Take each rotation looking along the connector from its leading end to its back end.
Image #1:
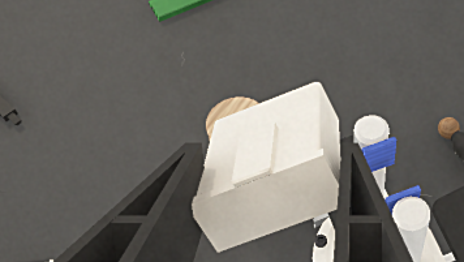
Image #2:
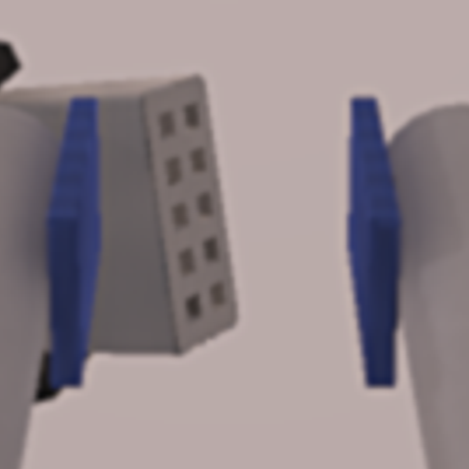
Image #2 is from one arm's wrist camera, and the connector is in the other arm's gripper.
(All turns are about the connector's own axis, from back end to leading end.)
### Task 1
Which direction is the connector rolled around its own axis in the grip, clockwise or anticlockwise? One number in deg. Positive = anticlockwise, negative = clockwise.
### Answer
-22
